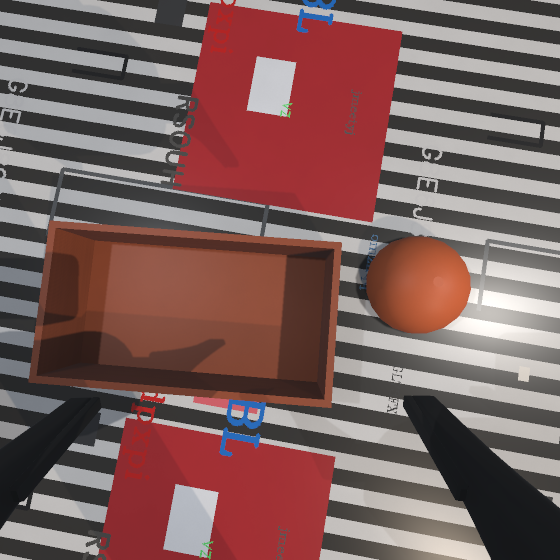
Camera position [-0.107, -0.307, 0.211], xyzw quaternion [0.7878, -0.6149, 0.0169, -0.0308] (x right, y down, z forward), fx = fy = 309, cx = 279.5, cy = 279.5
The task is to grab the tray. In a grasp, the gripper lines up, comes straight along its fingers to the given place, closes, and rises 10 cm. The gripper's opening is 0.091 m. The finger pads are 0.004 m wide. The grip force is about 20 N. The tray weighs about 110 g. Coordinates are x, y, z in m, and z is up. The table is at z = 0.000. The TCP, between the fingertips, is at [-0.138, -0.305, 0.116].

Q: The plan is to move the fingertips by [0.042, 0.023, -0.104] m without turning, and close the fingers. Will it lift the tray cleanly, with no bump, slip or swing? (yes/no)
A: no

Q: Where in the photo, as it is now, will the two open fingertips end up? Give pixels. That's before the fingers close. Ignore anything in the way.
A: [179, 277] and [320, 275]

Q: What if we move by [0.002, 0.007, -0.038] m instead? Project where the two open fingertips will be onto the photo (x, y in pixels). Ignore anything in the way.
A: [139, 364] and [353, 363]

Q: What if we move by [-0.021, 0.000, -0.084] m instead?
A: [177, 391] and [337, 390]

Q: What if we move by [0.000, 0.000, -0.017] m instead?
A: [130, 386] and [383, 384]

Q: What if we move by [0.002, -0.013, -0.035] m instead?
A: [183, 378] and [403, 376]
